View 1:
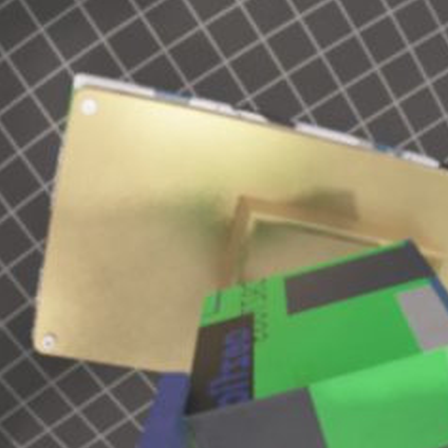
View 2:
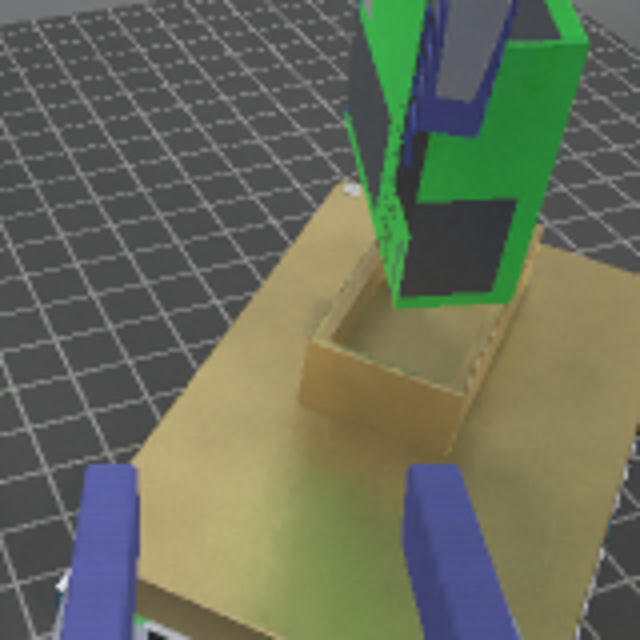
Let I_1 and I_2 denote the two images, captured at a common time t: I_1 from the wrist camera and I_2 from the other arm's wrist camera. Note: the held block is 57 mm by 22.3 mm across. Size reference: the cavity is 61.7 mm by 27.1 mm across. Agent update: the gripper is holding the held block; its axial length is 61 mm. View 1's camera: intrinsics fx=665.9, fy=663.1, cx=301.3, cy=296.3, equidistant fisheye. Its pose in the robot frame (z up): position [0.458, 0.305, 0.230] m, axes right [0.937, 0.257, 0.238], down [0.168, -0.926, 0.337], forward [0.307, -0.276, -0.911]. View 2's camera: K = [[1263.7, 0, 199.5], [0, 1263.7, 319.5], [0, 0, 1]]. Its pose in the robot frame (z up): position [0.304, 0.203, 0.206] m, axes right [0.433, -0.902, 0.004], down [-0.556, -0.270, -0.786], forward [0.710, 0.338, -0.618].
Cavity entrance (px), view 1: [340, 283]
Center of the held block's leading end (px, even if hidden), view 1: [317, 302]
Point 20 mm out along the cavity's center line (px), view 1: [359, 310]
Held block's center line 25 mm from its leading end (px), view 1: [326, 344]
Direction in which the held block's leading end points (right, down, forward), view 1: [-0.06, -0.39, 0.92]
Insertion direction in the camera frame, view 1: [-0.22, -0.41, 0.88]
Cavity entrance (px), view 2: [434, 278]
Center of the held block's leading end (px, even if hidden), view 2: [421, 204]
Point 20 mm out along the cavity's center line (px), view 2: [453, 205]
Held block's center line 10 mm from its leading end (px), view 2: [428, 167]
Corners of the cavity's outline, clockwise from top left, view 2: [420, 193], [527, 227], [452, 379], [329, 335]
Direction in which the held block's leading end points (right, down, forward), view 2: [-0.02, 0.66, 0.75]
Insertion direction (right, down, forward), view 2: [-0.08, 0.76, 0.64]
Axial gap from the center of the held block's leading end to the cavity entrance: 29 mm
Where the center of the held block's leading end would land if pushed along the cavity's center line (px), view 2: [396, 312]
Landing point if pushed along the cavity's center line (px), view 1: [295, 263]
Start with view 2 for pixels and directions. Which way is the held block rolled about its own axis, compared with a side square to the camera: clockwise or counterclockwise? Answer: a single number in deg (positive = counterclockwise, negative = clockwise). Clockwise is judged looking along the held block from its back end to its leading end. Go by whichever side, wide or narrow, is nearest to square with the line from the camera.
19.7
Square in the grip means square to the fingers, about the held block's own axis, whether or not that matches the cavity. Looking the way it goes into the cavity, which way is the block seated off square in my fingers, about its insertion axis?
Counterclockwise
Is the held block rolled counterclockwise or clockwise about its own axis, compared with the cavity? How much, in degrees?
31.5° counterclockwise
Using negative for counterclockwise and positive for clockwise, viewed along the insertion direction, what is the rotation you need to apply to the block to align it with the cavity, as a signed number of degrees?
+31.5°
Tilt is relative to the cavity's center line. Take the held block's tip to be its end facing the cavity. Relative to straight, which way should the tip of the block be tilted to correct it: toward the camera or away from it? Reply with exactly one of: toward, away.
toward
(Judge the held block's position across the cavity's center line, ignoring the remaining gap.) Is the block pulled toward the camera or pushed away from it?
pulled
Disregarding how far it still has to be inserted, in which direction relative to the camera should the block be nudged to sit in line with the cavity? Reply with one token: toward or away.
away
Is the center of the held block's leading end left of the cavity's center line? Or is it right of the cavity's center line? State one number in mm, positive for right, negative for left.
-6
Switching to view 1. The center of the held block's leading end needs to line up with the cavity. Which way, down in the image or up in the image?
Down
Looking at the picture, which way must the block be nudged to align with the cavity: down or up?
Down
